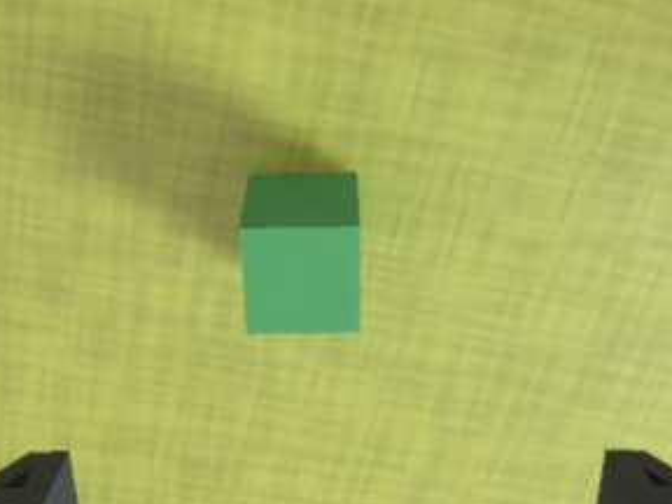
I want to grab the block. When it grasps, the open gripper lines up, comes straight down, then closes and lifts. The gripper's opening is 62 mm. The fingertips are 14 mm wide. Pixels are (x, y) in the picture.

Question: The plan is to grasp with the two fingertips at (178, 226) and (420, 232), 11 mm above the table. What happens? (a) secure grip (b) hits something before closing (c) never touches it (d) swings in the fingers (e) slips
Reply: a
